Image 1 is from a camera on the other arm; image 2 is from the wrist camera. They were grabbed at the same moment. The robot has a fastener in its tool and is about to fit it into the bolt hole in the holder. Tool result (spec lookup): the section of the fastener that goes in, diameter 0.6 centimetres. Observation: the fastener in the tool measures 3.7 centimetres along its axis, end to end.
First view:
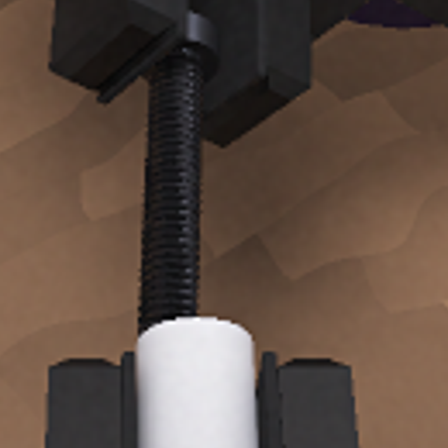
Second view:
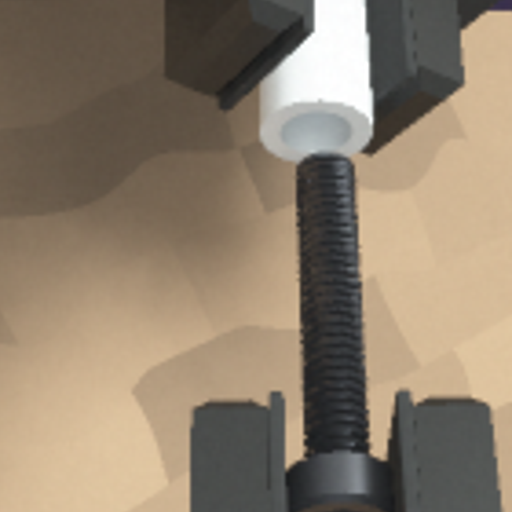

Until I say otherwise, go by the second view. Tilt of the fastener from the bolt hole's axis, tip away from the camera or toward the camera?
away
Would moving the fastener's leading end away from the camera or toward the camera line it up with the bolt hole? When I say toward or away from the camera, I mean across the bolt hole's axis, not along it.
toward
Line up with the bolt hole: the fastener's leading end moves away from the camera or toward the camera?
toward
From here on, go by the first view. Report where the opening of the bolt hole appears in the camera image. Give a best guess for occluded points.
(194, 345)
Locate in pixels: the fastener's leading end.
(167, 337)
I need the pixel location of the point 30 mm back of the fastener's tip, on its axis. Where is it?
(176, 84)
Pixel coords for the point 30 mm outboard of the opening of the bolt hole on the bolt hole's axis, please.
(187, 96)
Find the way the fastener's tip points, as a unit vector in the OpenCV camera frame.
[-0.04, 0.87, -0.49]
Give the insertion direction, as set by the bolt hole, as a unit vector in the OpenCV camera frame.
[0.00, 0.85, -0.53]
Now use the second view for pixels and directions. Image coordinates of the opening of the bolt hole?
(316, 132)
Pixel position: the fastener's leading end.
(325, 168)
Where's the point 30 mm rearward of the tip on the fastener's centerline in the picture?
(337, 445)
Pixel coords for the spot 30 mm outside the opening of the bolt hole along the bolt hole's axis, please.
(328, 419)
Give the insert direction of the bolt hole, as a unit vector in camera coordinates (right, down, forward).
[-0.01, -0.89, 0.46]
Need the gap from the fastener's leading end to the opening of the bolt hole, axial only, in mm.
2.0 mm
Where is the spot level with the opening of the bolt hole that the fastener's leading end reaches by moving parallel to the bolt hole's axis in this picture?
(324, 150)
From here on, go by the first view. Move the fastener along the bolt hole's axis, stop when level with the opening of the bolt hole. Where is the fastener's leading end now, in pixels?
(167, 356)
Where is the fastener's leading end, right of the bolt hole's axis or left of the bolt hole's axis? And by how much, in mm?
left, 2.6 mm
